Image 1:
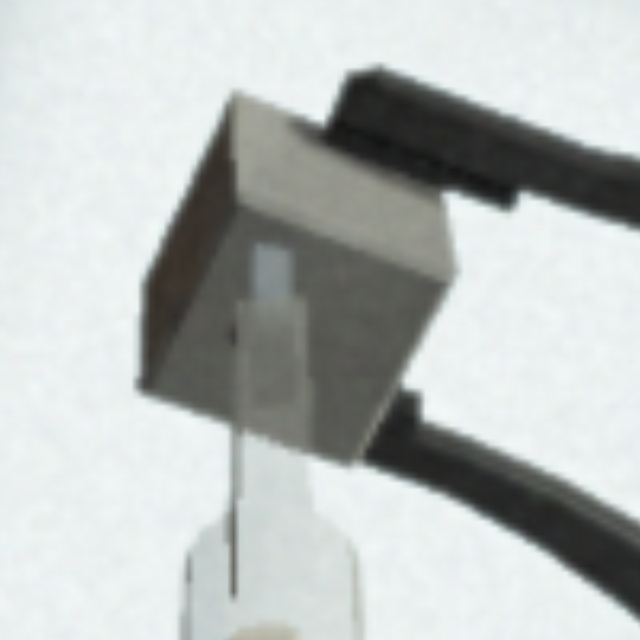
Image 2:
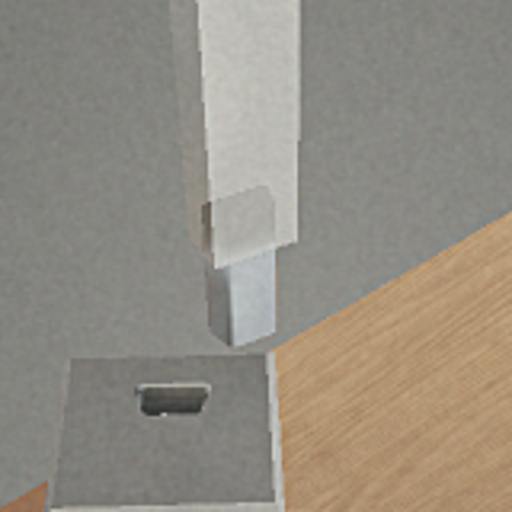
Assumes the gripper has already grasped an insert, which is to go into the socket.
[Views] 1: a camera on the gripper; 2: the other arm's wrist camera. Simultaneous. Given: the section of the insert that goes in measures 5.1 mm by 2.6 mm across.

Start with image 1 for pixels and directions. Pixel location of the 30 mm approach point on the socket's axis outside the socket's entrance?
(273, 597)
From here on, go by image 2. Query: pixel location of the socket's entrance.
(172, 398)
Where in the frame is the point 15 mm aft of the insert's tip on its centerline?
(240, 158)
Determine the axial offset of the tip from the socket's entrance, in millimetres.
5.1 mm
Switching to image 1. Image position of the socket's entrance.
(261, 320)
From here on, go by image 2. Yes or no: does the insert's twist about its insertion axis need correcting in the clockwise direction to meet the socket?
Yes
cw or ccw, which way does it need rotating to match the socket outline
cw
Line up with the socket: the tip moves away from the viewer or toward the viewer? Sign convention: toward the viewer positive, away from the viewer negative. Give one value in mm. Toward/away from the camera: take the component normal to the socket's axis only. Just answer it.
1.6
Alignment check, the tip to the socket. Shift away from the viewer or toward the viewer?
toward
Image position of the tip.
(246, 330)
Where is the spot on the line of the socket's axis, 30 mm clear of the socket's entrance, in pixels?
(146, 43)
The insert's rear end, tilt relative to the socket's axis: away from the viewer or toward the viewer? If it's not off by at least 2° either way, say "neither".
neither
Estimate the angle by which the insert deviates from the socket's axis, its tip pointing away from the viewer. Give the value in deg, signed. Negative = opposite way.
-1
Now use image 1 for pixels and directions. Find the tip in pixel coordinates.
(273, 278)
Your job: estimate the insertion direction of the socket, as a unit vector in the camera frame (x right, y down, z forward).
[-0.06, -0.47, 0.88]
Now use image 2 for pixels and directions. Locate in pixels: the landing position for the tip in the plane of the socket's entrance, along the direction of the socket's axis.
(247, 379)
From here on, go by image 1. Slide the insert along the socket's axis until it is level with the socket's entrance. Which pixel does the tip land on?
(271, 239)
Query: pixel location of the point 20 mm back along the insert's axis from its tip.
(273, 455)
